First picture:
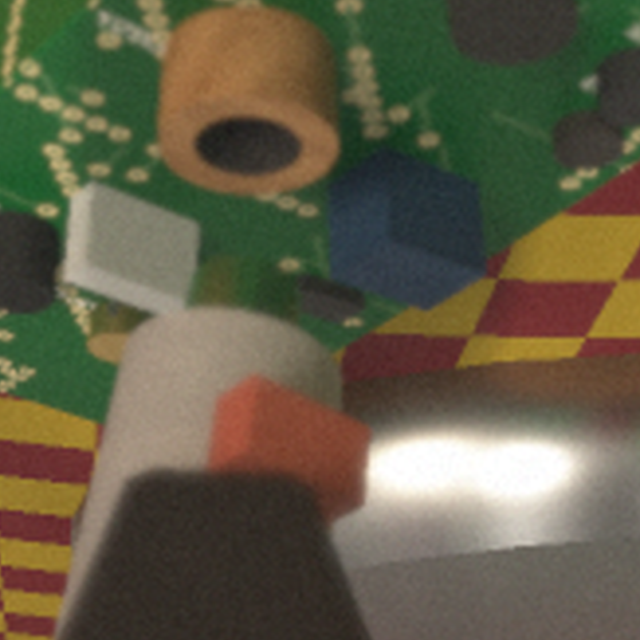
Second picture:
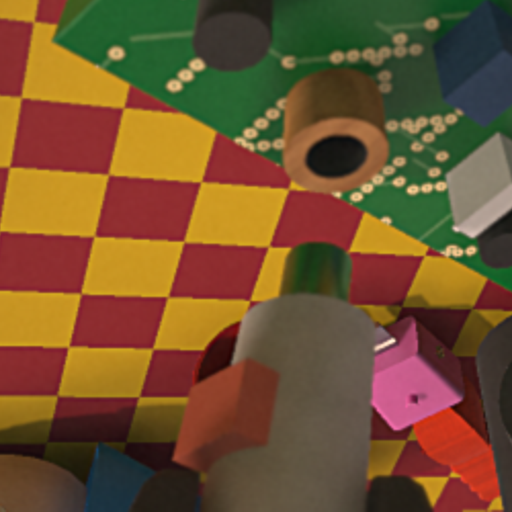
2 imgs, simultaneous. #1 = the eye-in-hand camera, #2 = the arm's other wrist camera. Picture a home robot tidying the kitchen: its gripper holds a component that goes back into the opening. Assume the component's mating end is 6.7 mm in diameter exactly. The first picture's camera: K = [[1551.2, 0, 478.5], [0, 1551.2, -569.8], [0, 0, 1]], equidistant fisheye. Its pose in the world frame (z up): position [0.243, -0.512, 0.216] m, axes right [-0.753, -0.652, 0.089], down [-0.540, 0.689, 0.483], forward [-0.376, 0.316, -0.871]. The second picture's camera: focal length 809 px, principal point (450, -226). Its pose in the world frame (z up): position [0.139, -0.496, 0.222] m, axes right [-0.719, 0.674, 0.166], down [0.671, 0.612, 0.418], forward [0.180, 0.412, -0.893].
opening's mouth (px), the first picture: (247, 147)
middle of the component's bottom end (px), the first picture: (246, 288)
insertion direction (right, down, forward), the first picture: [-0.09, -0.48, 0.87]
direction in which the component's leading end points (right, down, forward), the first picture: [0.01, -0.34, 0.94]
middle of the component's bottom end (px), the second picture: (319, 259)
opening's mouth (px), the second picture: (336, 156)
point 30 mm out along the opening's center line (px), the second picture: (351, 468)
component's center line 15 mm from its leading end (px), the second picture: (293, 442)
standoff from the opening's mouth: 12 mm
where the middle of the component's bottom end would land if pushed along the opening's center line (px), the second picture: (316, 156)
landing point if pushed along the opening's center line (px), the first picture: (247, 127)

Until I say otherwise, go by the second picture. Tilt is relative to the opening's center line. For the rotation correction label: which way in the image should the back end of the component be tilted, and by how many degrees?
Right, 10°

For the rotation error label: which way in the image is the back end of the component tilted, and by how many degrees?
Left, 10°

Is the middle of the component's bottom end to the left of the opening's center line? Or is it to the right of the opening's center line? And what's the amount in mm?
left, 2 mm

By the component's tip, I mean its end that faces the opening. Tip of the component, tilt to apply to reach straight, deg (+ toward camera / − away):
-5°

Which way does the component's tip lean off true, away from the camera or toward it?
Toward

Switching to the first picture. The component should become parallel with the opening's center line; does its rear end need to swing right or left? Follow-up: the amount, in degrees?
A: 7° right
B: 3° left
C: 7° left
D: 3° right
A

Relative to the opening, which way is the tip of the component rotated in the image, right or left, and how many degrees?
Right, 7 degrees
